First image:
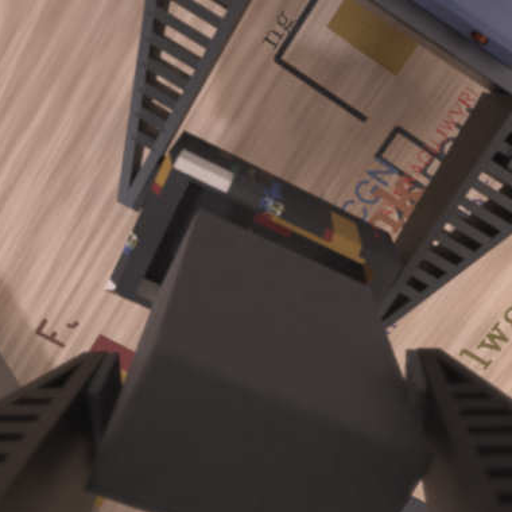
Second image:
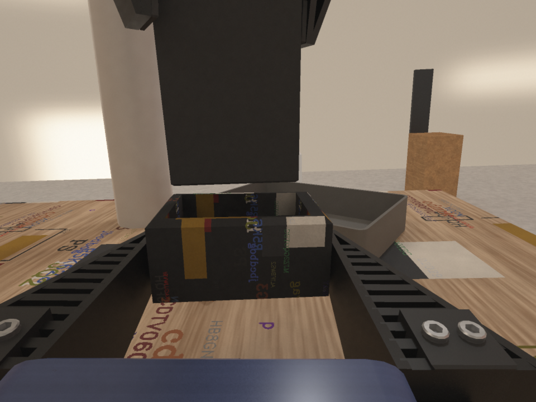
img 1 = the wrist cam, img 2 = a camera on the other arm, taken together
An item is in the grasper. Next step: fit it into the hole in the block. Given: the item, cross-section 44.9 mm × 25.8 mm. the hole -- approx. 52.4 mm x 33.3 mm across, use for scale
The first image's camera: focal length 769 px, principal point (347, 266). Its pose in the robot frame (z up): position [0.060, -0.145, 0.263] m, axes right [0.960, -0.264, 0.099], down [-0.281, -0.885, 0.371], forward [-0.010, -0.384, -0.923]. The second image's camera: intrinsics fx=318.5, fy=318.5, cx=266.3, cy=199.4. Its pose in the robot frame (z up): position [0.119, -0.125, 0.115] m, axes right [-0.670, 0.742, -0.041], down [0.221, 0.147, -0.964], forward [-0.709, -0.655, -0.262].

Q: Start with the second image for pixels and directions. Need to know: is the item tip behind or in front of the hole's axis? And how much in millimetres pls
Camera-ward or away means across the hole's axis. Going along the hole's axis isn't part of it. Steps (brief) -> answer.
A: The second image: tip at (236, 175), hole at (239, 203)
The first image: tip at (262, 293), hole at (256, 282)
Let g be the gap along the axis, d the offset away from the second image's camera, and s the offset to the right in the second image
s ≈ -1.0 mm
In the second image it looks 11.0 mm out along the axis: 0.96 g + 0.28 d = 11.0
In the first image it looks 2.6 mm out along the axis: 0.36 g + 0.88 d - 0.3 s = 2.6
Solving: g = 12.1 mm, d = -2.4 mm
Answer: In front, 2.4 mm
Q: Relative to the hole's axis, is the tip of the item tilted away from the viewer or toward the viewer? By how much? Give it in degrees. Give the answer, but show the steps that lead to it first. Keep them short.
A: If it were straight, the item would be seen about 79° from end-on
It's seen about 76° from end-on
Its rear end leans 79 - 76 = 3° toward the viewer, so its tip points away from the viewer
Answer: Away, 3 degrees
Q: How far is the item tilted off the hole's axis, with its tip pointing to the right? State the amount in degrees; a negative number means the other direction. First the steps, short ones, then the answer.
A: Tip at (236, 175)
50 mm back along its center line: (229, 34)
If it were straight, that would be at (232, 35)
The difference has a component of 2.9 px to the left
At about 2.9 px/mm, that's 2.9 / 2.9 = 1.0 mm
Its rear end leans asin(1.0 / 50) = 1° that way, so its tip points to the right
Answer: 1
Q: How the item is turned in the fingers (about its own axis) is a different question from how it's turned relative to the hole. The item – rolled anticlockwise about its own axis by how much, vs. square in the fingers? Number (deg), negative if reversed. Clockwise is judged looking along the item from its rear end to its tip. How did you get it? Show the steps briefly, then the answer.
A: Across its tip, its midline runs from (180, 177) to (290, 174)
Square in the fingers, that would run from (182, 184) to (281, 168)
So it's rolled about 27° clockwise
Answer: -27
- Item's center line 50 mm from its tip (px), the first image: (262, 390)
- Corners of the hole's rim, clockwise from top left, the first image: (189, 180), (376, 270), (317, 374), (135, 293)
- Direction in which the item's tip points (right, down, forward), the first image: [-0.10, -0.32, 0.94]
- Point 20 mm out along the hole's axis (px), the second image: (238, 154)
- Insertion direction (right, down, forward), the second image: [0.00, 0.96, 0.27]
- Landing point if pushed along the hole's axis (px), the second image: (236, 205)
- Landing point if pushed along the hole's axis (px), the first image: (264, 275)
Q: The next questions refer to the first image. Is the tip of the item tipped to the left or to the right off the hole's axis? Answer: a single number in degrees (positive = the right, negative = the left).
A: -2
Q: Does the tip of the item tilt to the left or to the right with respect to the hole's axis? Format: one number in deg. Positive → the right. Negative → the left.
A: -2
